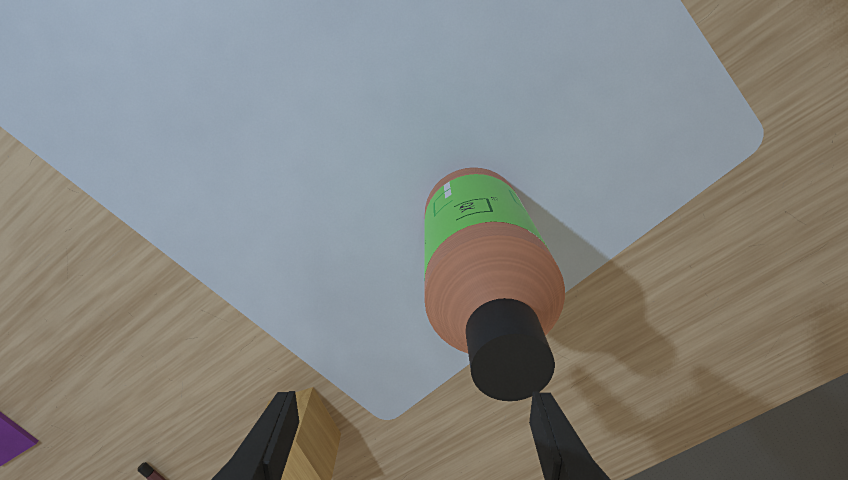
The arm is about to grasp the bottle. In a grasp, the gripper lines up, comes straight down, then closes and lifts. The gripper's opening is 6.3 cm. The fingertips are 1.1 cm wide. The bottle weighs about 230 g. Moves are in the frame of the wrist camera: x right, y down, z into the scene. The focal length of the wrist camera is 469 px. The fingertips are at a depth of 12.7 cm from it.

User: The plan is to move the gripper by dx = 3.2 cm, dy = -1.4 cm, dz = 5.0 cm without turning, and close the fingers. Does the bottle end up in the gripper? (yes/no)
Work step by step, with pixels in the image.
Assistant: Open fingertips: (418, 321) and (585, 322)
Their height above the table: 12.5 cm
Way in: clear.
The fingers overlap it by 2.3 cm from their tips.
Width at the pads: 2.7 cm
Once gripped, the pads press on it head-on.
Weight: about 230 g
Center of mass: (483, 256), 0.3 cm horizontally from the middle of where it's gripped
The pads can hold that.
Answer: yes
